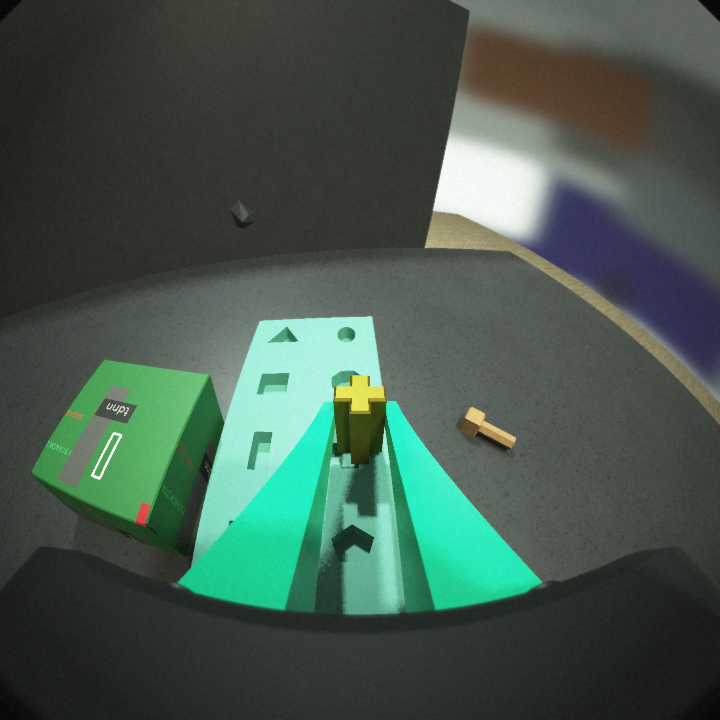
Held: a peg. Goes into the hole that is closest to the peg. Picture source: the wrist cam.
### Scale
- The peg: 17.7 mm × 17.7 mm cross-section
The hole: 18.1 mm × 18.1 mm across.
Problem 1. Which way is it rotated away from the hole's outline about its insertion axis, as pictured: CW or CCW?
CW

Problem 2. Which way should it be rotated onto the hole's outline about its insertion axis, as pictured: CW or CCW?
CCW

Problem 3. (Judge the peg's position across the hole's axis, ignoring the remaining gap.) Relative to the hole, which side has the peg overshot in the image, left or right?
Right
